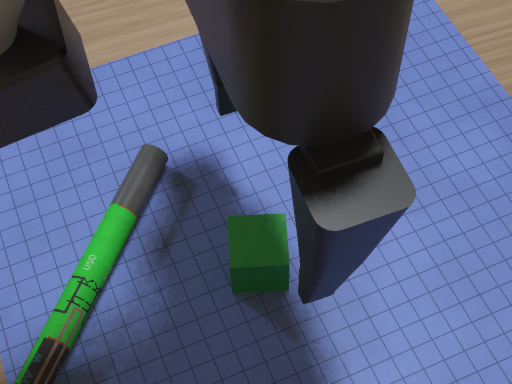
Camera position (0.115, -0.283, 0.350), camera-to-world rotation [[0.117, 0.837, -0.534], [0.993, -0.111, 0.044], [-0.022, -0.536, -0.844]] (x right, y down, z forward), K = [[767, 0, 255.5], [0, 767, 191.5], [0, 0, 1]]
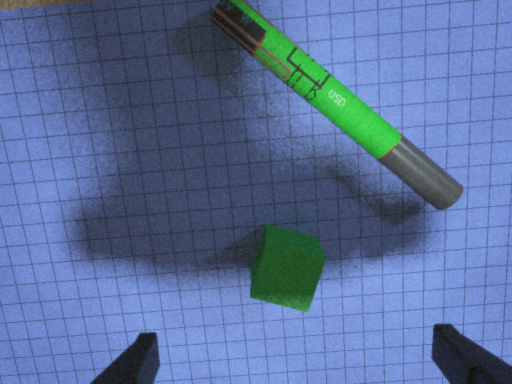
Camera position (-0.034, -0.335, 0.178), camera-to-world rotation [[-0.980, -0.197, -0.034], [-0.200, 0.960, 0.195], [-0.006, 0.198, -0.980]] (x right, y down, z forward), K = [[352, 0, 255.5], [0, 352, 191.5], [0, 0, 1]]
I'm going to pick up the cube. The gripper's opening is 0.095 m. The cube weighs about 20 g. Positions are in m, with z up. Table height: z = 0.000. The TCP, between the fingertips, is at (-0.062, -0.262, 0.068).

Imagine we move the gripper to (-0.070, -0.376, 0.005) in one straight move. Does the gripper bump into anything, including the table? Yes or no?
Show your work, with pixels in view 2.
Path of the gripper's tip: (294, 345) to (353, 47)
Height above the table: 0.068 m to 0.005 m
After 0.124 m, a finger hits the marker at (244, 47).
Answer: Yes
